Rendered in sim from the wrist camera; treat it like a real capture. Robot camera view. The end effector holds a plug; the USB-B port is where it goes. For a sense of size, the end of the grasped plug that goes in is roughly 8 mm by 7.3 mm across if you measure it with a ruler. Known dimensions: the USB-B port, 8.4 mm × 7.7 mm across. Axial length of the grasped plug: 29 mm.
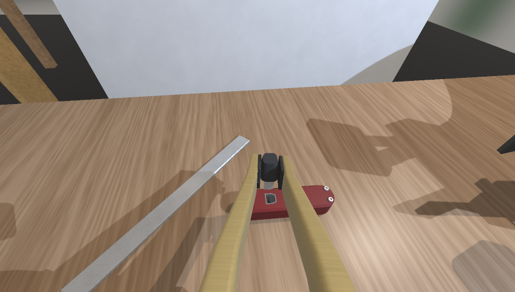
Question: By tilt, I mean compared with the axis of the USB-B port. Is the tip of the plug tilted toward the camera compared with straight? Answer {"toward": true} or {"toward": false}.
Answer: {"toward": true}

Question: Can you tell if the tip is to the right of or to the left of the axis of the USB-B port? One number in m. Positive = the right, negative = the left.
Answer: -0.003

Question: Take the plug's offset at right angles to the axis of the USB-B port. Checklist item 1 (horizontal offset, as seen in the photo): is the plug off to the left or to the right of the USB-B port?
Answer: Left

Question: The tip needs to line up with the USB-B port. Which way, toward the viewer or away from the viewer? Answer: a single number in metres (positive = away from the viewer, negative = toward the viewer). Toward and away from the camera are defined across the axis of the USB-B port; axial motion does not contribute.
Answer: 0.002

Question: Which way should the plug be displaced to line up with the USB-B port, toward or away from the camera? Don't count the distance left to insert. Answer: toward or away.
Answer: away

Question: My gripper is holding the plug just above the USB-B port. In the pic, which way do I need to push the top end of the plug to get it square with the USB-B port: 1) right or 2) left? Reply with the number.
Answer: 1

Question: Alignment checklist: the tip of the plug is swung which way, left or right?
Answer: right

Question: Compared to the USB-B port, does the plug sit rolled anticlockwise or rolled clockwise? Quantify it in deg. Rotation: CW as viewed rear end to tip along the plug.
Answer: Unclear from this view: somewhere between 32 degrees clockwise and 4 degrees clockwise. A closer look or another angle would help.
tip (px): (268, 185)
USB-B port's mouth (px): (270, 198)
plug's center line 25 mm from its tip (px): (269, 162)
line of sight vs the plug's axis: 38 degrees
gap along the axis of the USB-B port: 0.022 m
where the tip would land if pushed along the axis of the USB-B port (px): (266, 199)
